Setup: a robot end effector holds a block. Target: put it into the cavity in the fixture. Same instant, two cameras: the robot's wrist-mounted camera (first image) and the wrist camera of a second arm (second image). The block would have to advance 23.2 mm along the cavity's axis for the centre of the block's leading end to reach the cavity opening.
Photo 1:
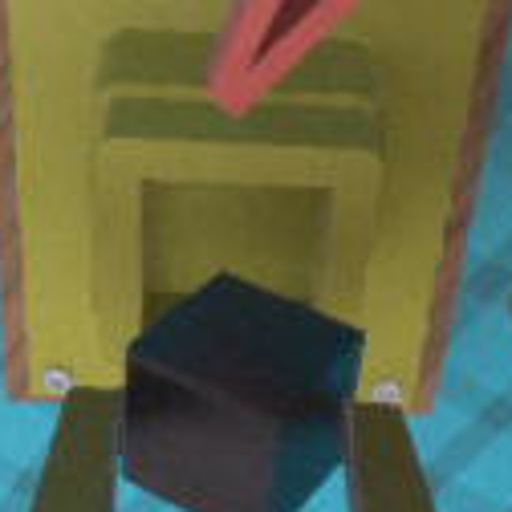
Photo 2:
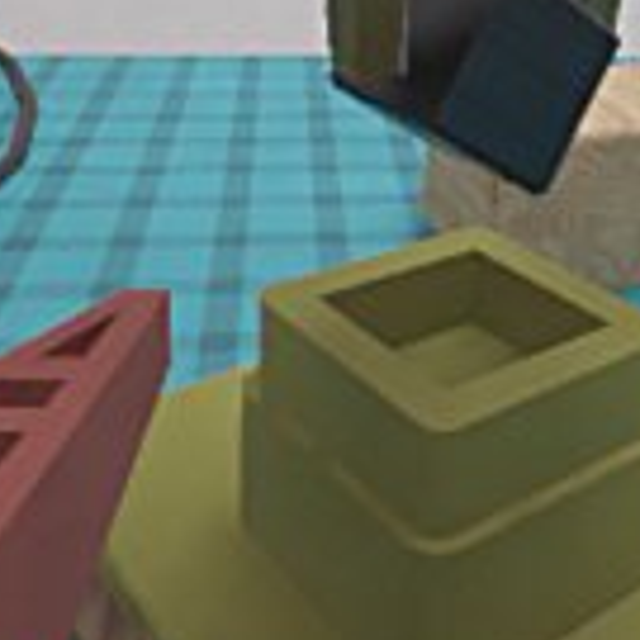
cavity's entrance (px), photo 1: (232, 264)
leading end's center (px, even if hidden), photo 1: (287, 363)
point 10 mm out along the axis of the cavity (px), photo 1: (233, 305)
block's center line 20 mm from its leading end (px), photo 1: (197, 447)
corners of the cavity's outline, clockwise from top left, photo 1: (141, 179), (334, 188), (315, 342), (139, 334)
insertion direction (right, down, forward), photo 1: [-0.01, -0.62, 0.78]
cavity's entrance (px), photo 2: (462, 310)
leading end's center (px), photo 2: (432, 140)
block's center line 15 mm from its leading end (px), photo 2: (492, 27)
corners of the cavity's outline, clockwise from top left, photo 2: (316, 296), (475, 248), (612, 324), (446, 391)
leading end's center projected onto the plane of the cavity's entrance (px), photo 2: (423, 328)
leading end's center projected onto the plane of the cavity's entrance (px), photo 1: (280, 261)
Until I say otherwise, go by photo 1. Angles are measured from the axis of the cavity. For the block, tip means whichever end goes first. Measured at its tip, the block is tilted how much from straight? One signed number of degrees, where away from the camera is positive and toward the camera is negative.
+4°
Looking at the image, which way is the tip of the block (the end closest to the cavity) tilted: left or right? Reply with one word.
right
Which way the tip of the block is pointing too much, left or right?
It points too much to the right.
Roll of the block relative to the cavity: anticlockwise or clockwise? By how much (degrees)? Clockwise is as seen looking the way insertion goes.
clockwise, 1 deg
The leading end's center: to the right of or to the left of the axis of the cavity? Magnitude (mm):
right, 6.7 mm
